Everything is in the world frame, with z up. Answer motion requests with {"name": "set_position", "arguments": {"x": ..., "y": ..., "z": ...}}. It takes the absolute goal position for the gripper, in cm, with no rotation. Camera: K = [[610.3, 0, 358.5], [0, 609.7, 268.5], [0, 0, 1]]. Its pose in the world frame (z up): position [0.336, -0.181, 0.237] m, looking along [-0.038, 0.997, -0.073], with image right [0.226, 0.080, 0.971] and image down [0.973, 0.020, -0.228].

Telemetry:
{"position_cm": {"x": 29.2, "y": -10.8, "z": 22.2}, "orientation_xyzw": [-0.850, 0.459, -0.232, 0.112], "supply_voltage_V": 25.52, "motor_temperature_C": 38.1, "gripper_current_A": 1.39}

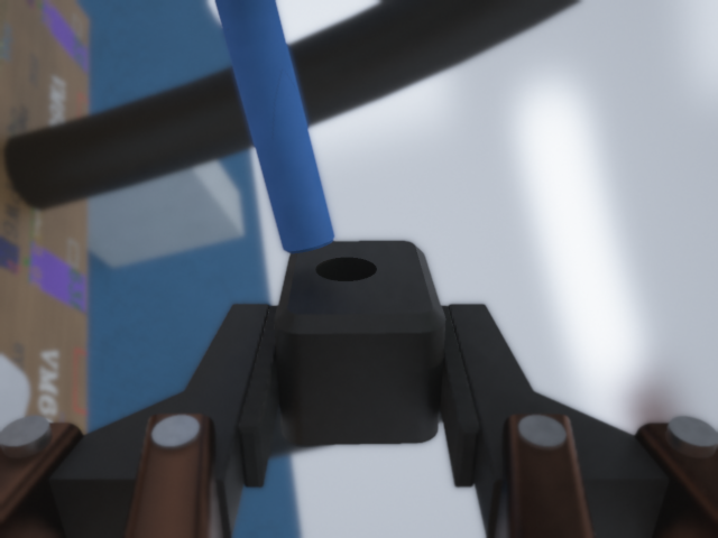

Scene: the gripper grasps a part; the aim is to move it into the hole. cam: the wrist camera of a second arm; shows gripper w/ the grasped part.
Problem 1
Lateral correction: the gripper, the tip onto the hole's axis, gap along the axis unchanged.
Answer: {"name": "set_position", "arguments": {"x": 29.3, "y": -10.8, "z": 22.7}}
